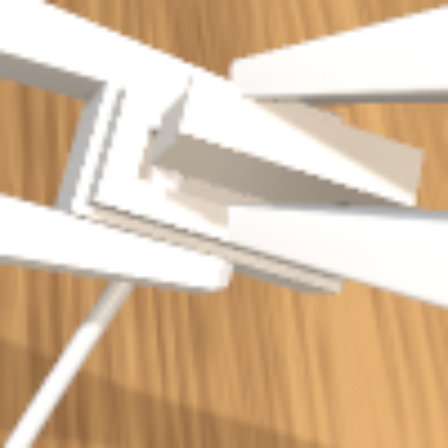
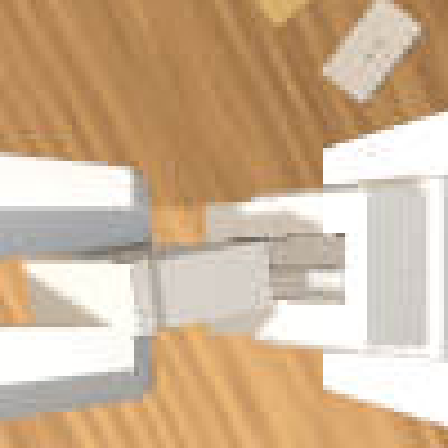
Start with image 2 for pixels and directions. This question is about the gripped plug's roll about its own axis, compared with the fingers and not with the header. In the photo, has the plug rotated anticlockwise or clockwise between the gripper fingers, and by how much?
It has rotated 17° clockwise between the fingers.
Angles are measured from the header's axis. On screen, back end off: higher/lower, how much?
Lower, 9°
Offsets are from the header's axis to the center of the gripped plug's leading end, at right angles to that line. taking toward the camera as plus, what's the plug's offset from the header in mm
+1 mm
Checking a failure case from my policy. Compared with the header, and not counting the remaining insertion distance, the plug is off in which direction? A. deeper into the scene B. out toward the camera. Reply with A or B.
B
